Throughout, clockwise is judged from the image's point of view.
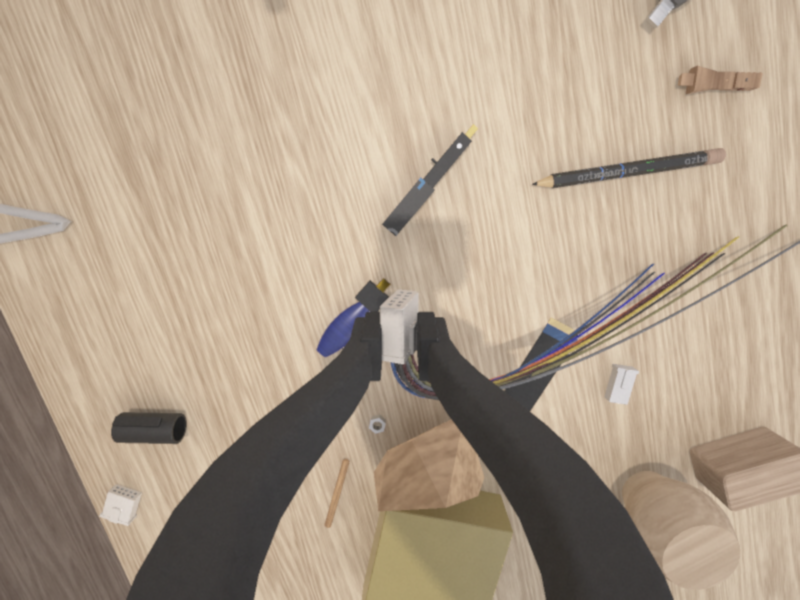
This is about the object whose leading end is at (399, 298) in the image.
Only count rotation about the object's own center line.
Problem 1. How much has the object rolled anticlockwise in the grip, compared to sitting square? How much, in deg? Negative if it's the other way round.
-19.7
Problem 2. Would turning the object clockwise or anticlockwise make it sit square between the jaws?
anticlockwise
